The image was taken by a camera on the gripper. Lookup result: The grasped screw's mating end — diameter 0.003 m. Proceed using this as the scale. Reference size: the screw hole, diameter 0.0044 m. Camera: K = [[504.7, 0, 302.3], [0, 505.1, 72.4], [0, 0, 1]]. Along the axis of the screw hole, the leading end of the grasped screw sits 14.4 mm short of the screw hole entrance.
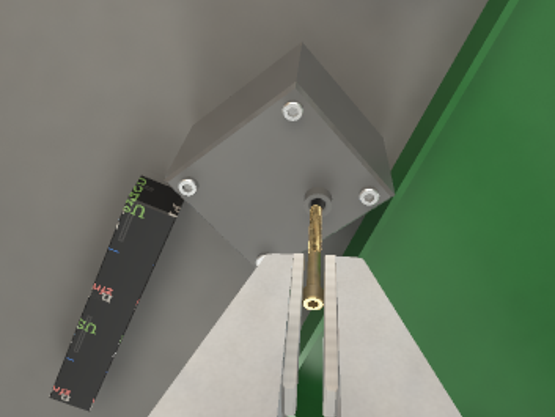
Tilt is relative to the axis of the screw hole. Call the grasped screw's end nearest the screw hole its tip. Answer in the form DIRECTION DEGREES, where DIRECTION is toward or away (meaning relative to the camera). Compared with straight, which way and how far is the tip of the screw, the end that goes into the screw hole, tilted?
toward 10

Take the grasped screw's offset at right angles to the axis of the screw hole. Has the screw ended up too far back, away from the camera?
No

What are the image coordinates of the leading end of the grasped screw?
x=315, y=209

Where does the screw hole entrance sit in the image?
x=317, y=205

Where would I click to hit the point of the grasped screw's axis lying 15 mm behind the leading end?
x=314, y=259

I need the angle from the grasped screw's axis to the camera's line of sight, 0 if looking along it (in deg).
46

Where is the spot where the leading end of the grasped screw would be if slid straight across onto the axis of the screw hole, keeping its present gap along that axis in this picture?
x=316, y=240

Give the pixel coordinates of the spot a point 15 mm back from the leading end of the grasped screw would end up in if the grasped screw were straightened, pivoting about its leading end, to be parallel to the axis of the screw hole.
x=314, y=250

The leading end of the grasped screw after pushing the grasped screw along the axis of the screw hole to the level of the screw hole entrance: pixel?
x=316, y=177
